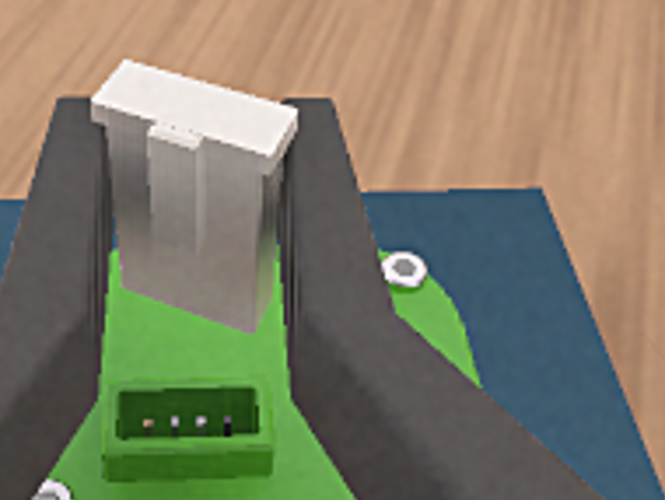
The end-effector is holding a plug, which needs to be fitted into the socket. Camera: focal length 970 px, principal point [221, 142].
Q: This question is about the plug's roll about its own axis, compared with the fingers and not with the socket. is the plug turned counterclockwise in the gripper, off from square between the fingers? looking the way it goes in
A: no
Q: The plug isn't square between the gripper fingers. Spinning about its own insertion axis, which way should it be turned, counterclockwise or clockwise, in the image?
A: counterclockwise
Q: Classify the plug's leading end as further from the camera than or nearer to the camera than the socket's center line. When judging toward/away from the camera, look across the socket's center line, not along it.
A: further
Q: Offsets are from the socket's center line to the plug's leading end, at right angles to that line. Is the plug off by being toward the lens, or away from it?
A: Away from the lens, 6 mm.
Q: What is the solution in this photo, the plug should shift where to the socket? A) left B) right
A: A
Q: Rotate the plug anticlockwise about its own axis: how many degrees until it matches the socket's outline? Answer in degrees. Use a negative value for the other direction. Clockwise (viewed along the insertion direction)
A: 26
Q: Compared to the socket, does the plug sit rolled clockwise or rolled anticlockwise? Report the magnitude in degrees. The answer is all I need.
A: clockwise, 26°
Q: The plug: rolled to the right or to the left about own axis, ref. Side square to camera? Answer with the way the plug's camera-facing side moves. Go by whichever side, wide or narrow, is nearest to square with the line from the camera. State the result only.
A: left
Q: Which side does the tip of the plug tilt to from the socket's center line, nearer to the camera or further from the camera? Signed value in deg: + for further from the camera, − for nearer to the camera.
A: 0
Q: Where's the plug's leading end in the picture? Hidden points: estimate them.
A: [196, 292]
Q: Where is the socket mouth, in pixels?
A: [187, 412]
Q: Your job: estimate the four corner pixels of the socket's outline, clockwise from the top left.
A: [117, 390], [256, 386], [260, 435], [115, 440]
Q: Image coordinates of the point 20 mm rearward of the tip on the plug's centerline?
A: [194, 126]
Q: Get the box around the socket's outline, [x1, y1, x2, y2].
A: [115, 386, 260, 440]
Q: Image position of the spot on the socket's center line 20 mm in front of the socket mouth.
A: [185, 275]
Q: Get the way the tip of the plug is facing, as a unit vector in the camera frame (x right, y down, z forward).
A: [-0.01, 0.73, 0.68]
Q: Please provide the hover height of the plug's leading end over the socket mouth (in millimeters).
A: 11 mm
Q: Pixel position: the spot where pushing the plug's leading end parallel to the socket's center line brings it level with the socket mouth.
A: [197, 361]
